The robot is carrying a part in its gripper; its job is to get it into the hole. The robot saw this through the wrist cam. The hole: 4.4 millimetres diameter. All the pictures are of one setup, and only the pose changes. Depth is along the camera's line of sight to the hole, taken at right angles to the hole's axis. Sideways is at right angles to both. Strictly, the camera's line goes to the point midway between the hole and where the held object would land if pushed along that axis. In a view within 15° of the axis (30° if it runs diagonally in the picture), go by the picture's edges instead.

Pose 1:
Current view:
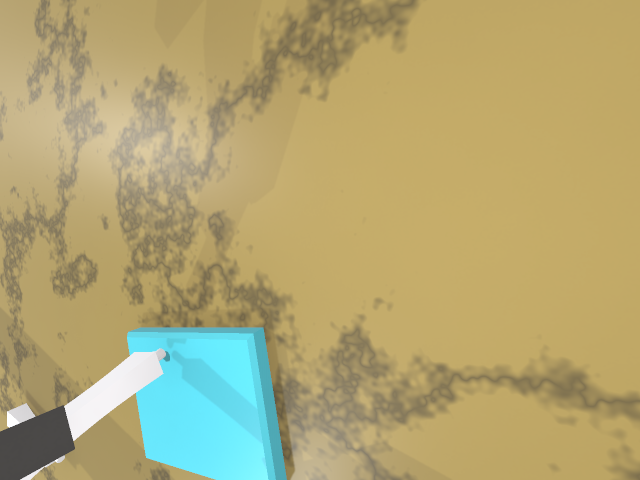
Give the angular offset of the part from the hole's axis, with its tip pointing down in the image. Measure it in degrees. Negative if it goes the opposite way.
-12
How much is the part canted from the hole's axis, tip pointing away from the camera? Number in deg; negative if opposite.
1
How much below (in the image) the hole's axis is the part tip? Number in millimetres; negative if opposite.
-2.1
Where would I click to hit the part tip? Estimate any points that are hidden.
(162,352)

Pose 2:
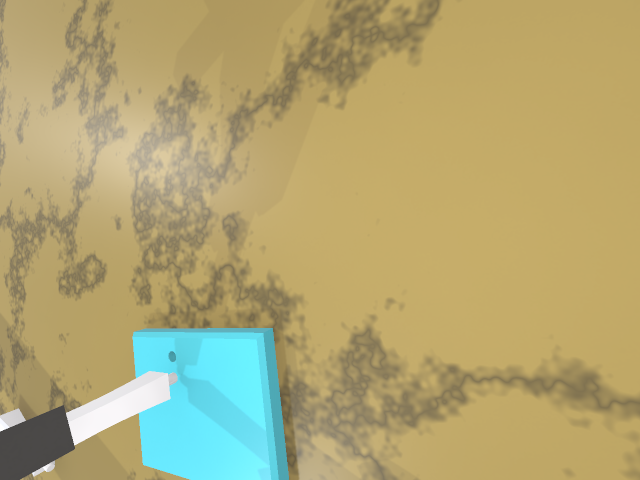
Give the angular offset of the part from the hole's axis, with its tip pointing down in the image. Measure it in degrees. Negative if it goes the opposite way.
0
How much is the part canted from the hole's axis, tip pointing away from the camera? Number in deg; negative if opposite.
-2
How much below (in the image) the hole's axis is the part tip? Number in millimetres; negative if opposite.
7.8
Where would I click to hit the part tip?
(174,377)
